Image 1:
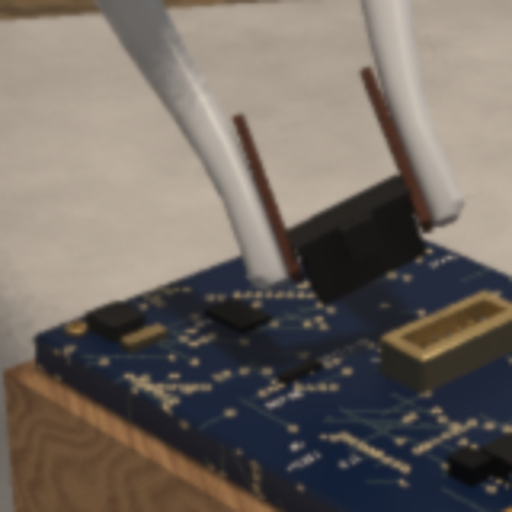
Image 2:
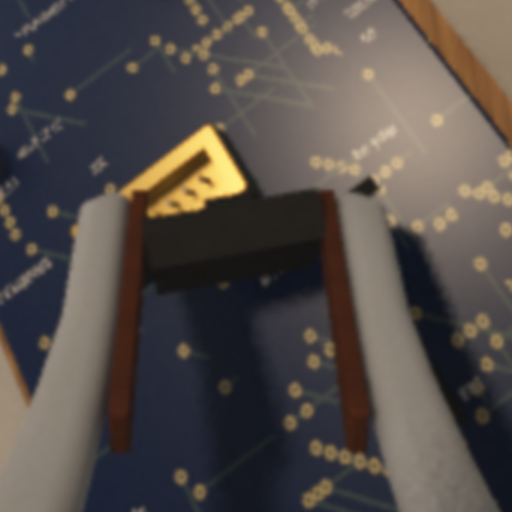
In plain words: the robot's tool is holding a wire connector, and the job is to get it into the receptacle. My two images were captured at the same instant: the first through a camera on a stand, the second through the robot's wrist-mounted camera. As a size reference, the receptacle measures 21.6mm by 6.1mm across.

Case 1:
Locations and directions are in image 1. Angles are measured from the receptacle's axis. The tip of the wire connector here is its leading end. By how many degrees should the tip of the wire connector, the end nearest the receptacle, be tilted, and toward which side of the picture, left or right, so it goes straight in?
15° to the left

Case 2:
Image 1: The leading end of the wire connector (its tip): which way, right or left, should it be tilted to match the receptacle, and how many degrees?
Left, 15°

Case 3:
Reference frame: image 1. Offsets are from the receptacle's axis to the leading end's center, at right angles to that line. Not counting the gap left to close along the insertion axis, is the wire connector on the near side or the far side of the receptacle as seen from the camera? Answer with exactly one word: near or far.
far

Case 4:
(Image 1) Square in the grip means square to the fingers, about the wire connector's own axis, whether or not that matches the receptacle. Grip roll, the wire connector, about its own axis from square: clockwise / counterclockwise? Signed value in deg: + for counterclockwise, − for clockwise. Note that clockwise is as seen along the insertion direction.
+10

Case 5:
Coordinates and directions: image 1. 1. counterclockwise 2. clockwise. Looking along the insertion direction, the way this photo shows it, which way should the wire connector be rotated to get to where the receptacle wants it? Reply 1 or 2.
1

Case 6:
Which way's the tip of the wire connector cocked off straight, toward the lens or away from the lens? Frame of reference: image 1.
Away

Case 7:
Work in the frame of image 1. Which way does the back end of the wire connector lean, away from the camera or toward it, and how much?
Toward the camera, 16 degrees.
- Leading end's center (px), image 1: (370, 273)
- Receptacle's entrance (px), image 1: (454, 323)
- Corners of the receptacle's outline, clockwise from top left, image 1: (398, 337), (484, 298), (508, 309), (422, 348)
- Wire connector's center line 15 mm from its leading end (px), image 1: (347, 211)
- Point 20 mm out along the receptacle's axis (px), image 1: (455, 220)
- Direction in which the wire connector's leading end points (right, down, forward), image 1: [0.22, 0.77, 0.60]
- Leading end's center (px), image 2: (231, 259)
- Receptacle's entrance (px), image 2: (156, 208)
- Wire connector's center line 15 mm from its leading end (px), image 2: (233, 228)
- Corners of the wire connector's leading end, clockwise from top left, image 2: (151, 252), (303, 224), (312, 267), (157, 296)
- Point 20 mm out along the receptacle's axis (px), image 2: (103, 197)
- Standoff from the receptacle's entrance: 7.7 mm
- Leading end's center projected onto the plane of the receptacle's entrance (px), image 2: (247, 261)
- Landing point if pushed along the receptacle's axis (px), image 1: (370, 311)
